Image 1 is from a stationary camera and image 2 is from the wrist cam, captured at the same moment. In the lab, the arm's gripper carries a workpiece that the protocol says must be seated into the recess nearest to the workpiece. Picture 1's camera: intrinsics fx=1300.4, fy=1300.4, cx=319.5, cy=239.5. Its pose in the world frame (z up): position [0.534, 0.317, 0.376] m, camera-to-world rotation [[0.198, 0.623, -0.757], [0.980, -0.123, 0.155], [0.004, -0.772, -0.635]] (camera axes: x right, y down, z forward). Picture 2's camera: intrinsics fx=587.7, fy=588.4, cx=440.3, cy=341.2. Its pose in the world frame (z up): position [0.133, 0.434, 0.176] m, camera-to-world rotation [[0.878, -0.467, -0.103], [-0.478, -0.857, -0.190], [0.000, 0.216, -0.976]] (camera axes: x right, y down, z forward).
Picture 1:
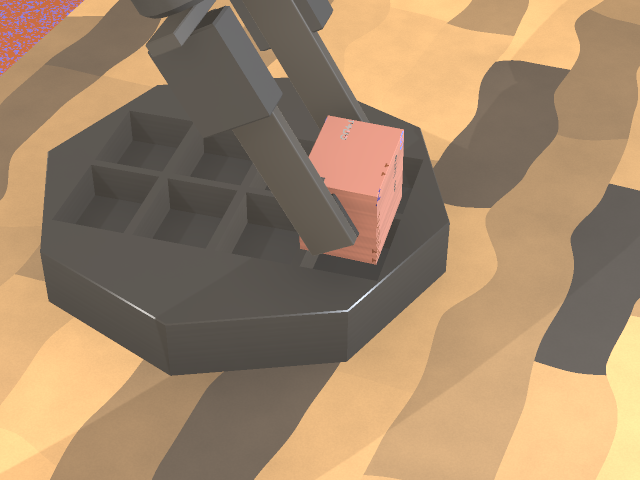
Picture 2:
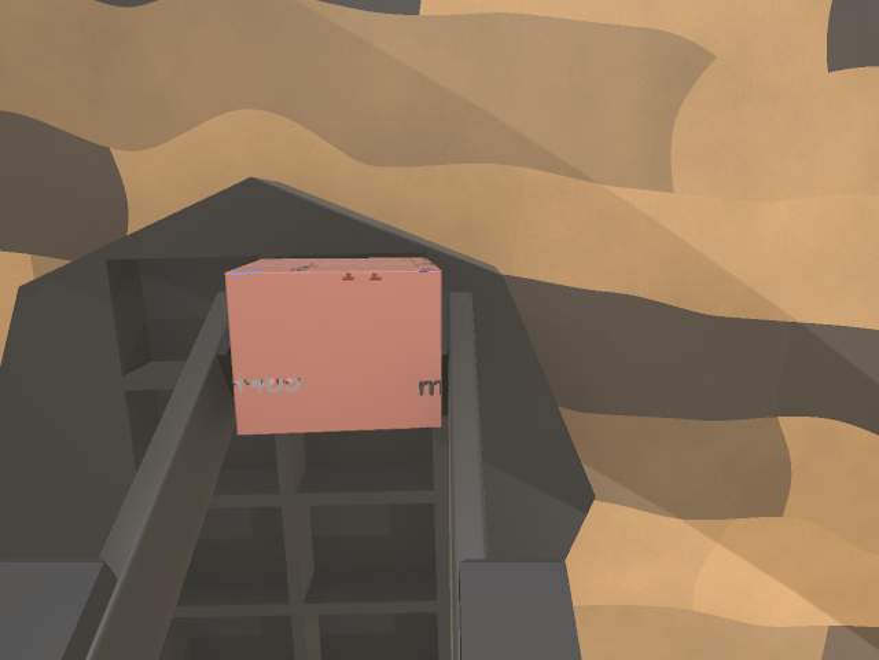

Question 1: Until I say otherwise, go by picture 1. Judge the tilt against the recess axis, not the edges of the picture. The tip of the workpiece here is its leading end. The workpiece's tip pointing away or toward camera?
away

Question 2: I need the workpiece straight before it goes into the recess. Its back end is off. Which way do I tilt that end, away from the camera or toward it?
Away from the camera.

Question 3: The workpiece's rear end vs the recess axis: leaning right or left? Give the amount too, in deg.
left, 1°

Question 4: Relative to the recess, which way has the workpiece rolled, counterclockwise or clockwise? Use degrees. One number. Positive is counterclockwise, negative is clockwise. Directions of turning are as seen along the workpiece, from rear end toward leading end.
-1

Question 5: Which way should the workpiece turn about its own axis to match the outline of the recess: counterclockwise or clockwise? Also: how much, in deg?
counterclockwise, 1°

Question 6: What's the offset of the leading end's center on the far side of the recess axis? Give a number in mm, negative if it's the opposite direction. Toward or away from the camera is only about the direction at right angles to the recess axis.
0.2

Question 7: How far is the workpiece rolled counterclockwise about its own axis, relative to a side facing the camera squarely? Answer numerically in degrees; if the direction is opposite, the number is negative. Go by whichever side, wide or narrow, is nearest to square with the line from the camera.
-16
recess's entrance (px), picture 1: (351, 242)
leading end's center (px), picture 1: (351, 222)
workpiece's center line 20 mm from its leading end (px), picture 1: (351, 190)
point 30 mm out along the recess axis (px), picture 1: (352, 189)
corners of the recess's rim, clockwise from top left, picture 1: (326, 206), (400, 219), (377, 281), (299, 266)
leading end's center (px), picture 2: (347, 320)
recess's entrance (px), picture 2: (353, 313)
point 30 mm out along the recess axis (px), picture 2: (335, 334)
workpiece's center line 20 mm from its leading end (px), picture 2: (343, 334)
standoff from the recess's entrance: 11.1 mm
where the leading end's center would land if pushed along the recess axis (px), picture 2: (352, 314)
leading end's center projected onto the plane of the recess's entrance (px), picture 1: (351, 242)
